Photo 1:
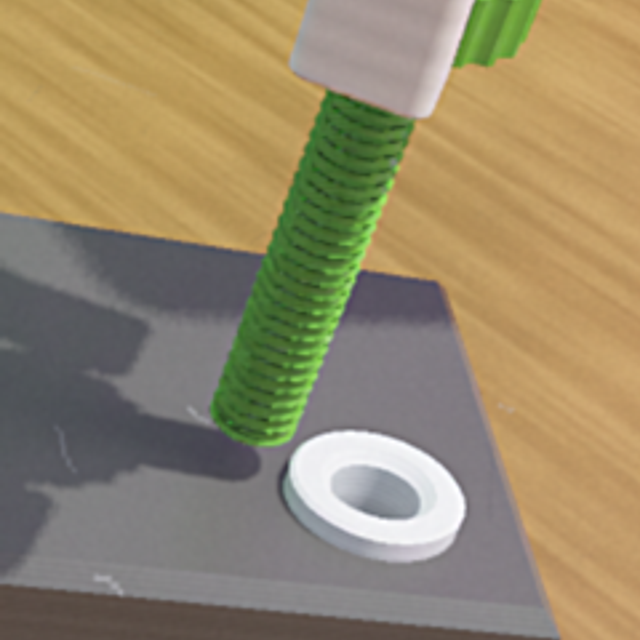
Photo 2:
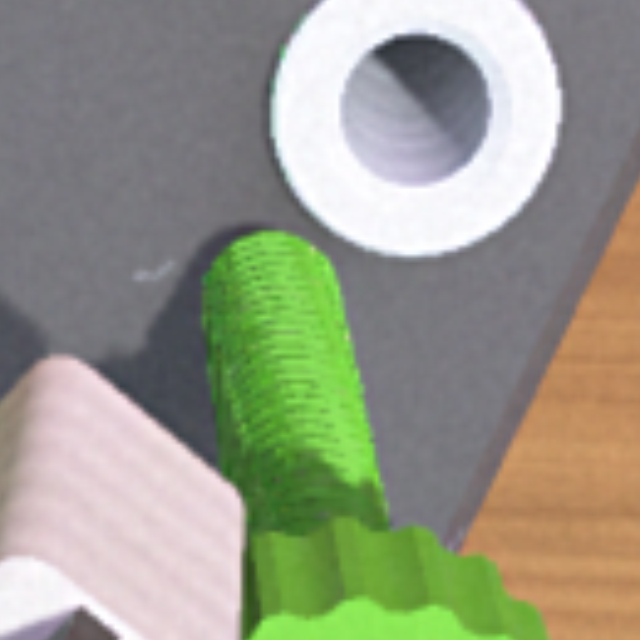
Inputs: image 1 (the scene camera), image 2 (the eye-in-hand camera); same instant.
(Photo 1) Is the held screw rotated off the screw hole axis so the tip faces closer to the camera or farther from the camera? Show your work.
If it were straight, the held screw would be seen about 57° from end-on
It's seen about 52° from end-on
Its back end leans 57 - 52 = 5° closer to the camera, so its tip points farther from the camera
Answer: farther
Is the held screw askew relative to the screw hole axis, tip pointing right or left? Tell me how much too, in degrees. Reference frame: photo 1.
2° left
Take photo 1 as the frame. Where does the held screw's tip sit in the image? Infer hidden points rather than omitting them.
[251, 419]
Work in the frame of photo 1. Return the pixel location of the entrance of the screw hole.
[379, 483]
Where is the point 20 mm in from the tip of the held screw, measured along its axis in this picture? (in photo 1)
[318, 243]
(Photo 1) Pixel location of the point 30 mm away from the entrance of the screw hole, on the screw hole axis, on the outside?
[479, 204]
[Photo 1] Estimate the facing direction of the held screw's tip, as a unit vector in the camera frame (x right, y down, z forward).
[-0.40, 0.77, 0.51]
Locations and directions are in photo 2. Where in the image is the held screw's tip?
[269, 295]
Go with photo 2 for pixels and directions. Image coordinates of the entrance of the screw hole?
[415, 117]
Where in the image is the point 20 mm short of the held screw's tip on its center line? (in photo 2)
[296, 453]
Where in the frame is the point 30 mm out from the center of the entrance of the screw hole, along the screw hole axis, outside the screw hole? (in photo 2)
[439, 332]
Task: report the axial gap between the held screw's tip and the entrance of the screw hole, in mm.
2.2
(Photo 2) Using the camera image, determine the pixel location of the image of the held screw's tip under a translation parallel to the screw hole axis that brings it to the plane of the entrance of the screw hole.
[269, 280]
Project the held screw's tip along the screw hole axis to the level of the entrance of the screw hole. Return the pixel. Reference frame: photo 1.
[245, 439]
